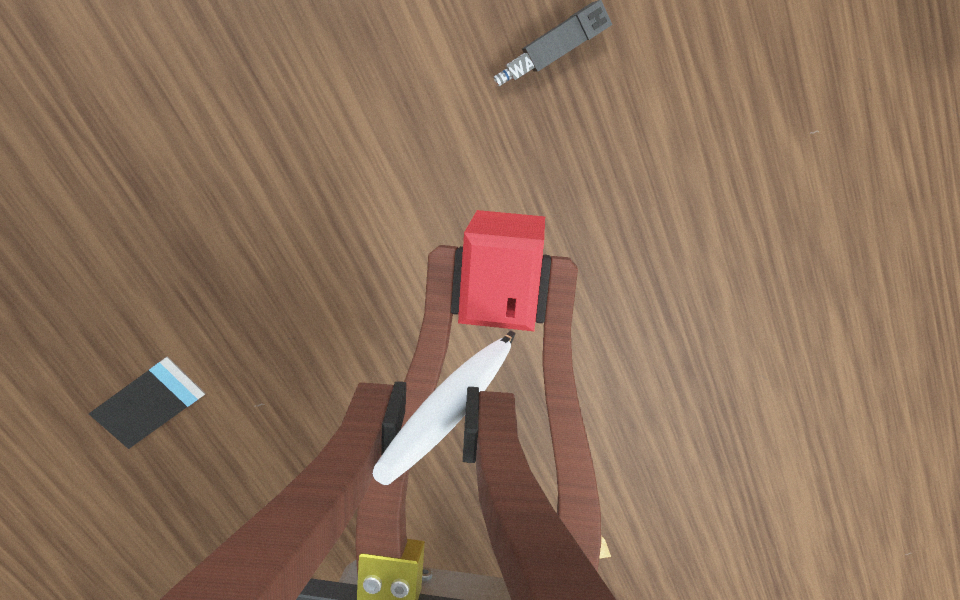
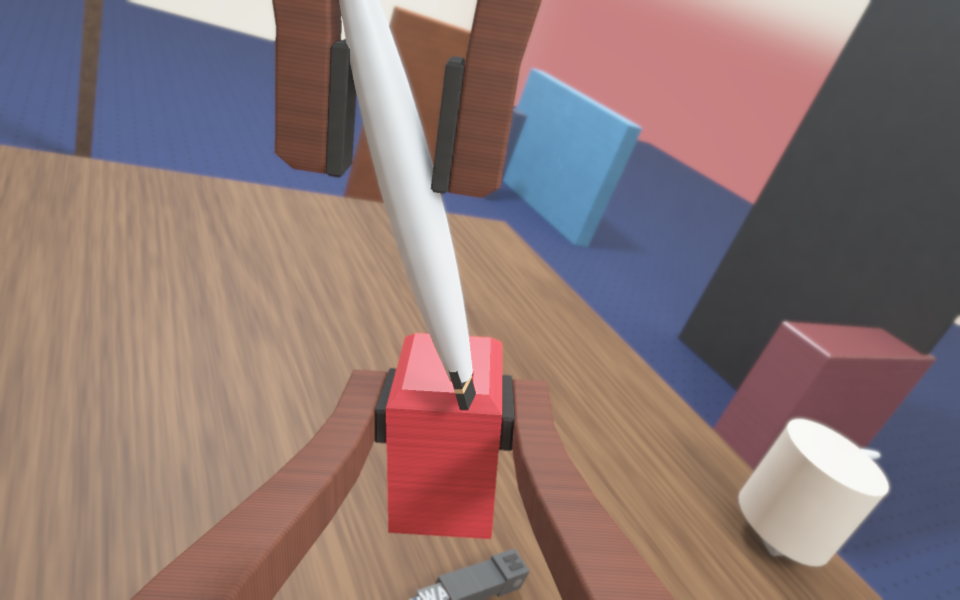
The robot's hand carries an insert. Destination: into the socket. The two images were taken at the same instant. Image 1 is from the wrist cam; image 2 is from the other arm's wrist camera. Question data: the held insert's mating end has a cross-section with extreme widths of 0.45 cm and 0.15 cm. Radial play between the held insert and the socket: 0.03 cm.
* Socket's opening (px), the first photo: [510, 308]
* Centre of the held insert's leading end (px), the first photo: [510, 338]
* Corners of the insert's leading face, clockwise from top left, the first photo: [510, 329], [516, 332], [510, 347], [504, 344]
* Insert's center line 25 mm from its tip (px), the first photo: [473, 377]
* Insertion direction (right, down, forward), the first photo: [0.10, -0.32, 0.94]
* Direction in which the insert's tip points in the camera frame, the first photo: [0.36, -0.28, 0.89]
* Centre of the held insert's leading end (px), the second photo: [468, 402]
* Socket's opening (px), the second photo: [466, 379]
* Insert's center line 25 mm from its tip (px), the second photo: [431, 267]
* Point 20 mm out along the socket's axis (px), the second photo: [471, 277]
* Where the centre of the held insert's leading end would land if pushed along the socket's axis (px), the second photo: [468, 406]
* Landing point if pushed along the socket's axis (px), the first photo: [510, 337]
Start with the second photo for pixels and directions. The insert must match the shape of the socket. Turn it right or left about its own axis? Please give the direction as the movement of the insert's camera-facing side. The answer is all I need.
Right
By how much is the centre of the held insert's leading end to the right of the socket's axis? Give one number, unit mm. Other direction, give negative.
0.5
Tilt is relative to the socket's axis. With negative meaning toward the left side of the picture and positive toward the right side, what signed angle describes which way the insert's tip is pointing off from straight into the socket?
+15°
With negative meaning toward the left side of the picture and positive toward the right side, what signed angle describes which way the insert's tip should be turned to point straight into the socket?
-15°
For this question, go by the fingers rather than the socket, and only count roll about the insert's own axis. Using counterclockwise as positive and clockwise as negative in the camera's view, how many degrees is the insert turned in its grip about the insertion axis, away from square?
-15°
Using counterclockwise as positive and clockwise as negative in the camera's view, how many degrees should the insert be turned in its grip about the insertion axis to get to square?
+15°
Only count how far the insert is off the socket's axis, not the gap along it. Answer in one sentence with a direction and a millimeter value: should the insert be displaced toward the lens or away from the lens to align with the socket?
It should be displaced 7.9 mm away from the lens.
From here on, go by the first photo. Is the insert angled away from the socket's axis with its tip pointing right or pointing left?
Right
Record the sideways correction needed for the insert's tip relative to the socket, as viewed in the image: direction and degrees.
Left, 15°
